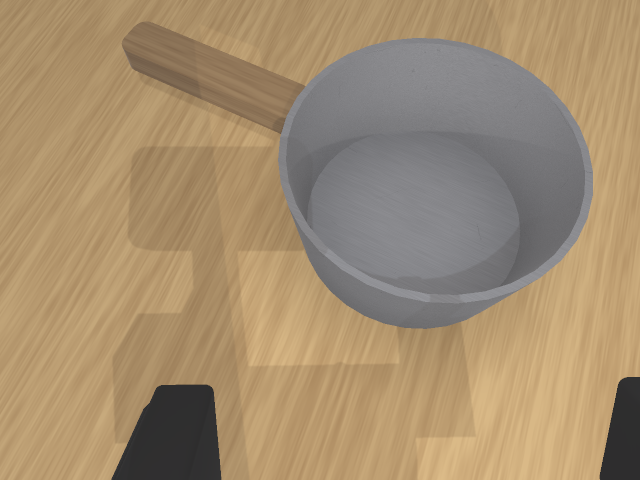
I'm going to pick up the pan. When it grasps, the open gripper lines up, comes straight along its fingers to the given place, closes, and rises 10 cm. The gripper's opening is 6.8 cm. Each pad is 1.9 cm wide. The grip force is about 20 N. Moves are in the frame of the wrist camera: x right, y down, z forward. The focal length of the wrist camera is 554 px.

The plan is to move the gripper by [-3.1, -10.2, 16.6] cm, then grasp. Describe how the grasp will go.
It swings in the fingers, since they grip too far from its center of mass.
